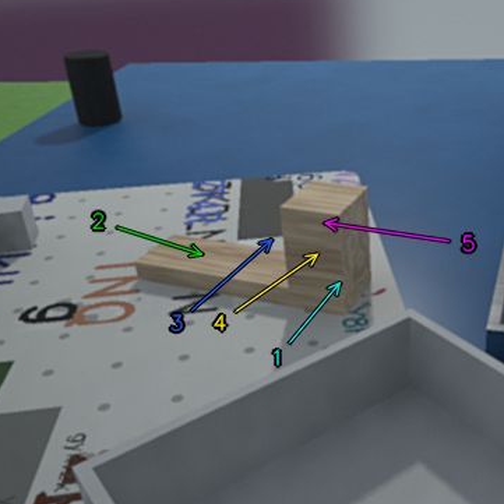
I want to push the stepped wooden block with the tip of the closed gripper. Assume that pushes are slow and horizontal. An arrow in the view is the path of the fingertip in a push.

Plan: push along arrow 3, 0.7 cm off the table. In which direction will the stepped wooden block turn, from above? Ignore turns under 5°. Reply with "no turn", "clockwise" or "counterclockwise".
clockwise
